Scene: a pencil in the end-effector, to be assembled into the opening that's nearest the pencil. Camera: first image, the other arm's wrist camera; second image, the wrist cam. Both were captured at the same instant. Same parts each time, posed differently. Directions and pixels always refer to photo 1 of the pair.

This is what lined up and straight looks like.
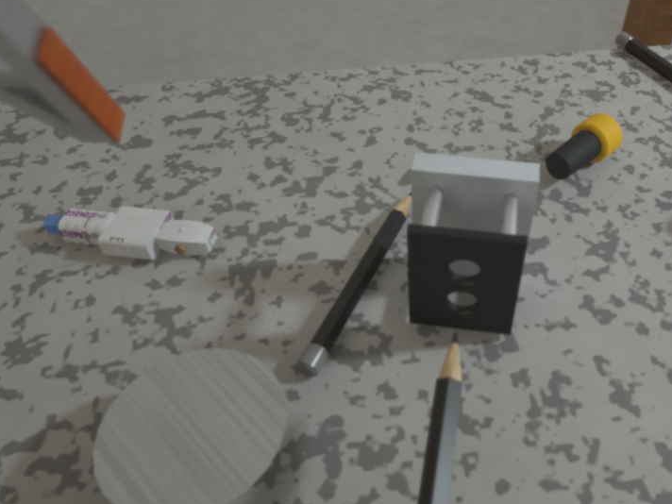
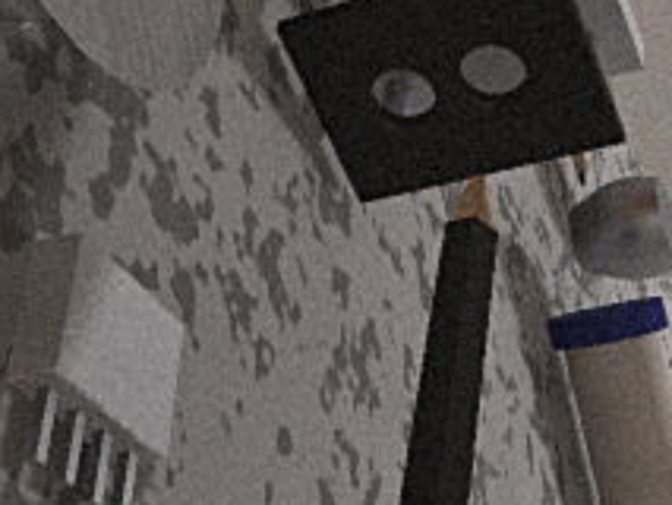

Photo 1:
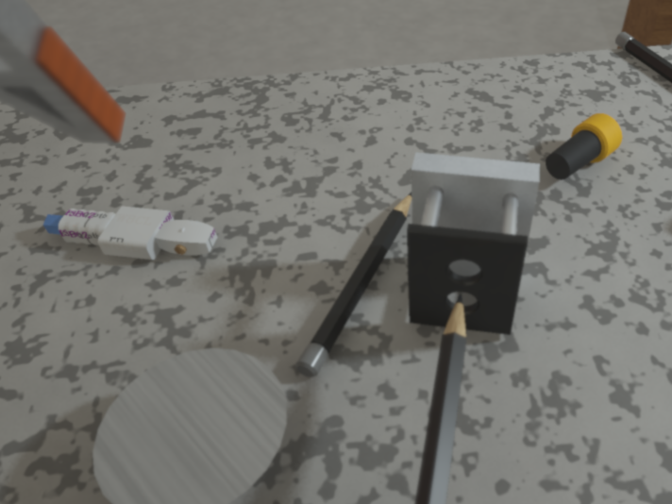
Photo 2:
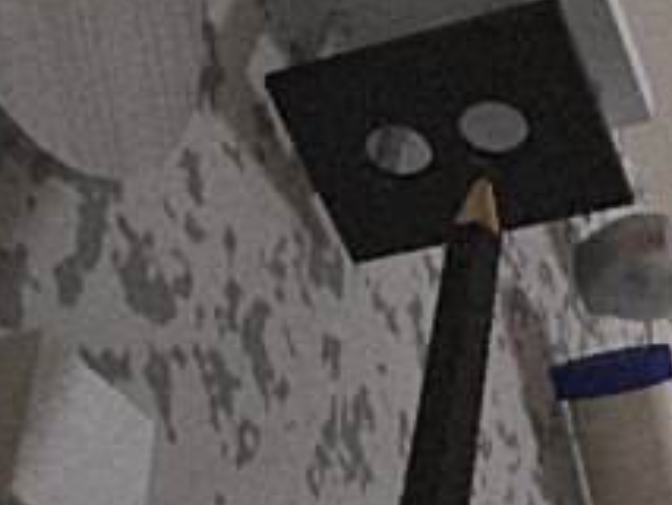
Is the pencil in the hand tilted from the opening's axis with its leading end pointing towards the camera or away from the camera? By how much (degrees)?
0.2 degrees towards

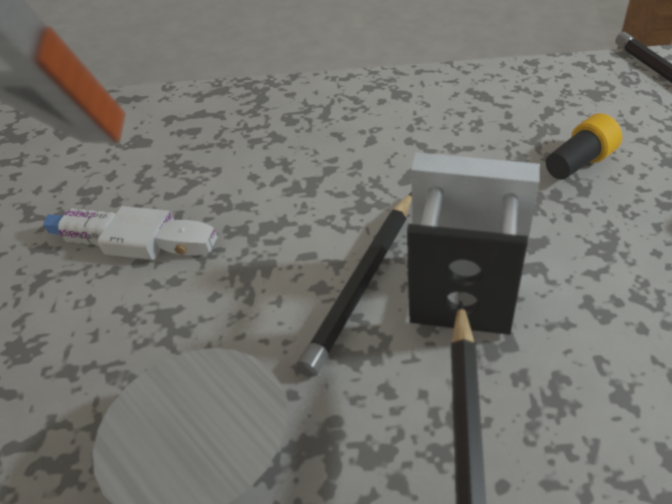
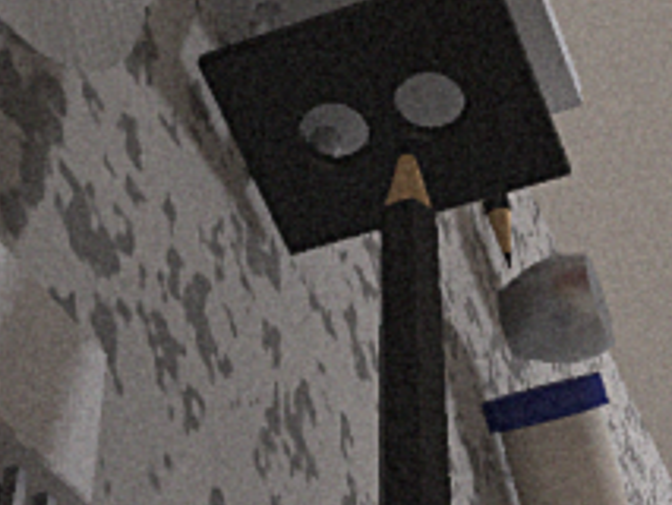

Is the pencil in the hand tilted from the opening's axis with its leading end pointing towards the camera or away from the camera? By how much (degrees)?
1.0 degrees away

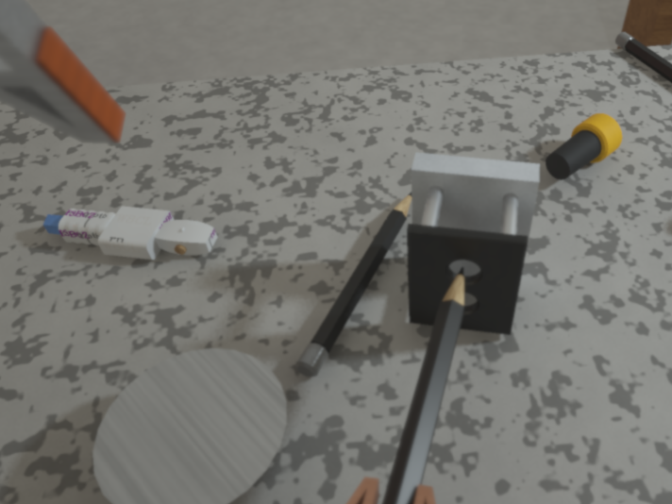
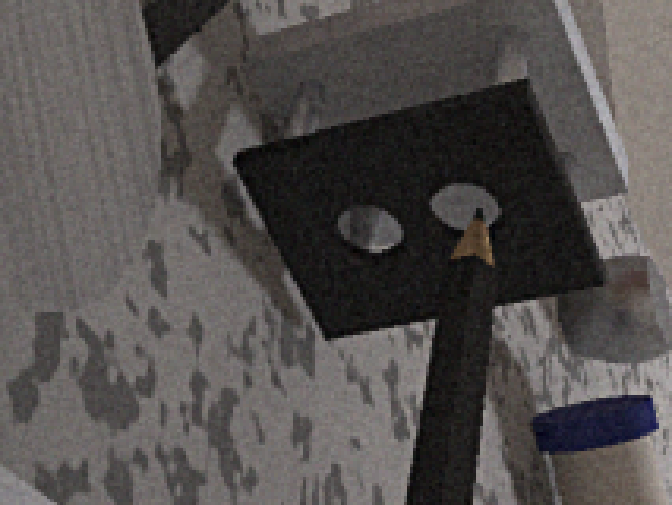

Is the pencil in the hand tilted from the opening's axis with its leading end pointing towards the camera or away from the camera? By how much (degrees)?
2.0 degrees away
